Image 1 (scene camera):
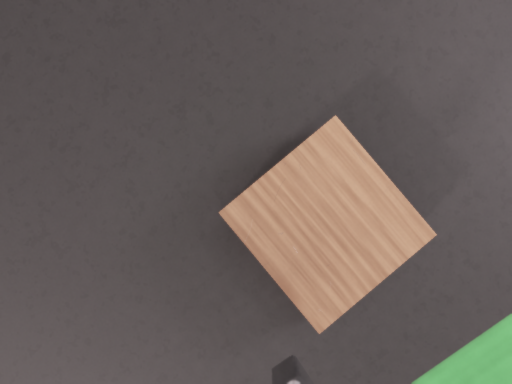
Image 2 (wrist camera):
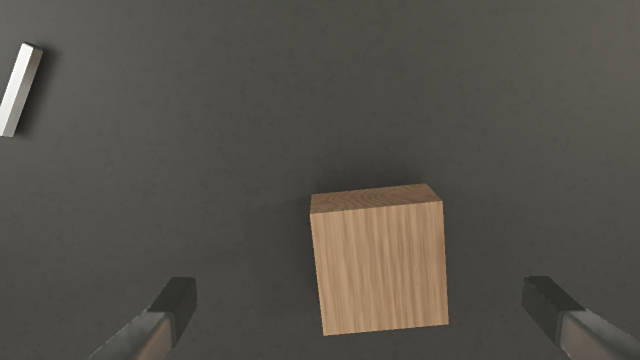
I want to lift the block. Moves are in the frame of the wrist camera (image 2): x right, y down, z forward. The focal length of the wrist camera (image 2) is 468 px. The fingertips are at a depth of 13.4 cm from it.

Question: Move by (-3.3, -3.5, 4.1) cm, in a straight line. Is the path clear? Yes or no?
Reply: Yes
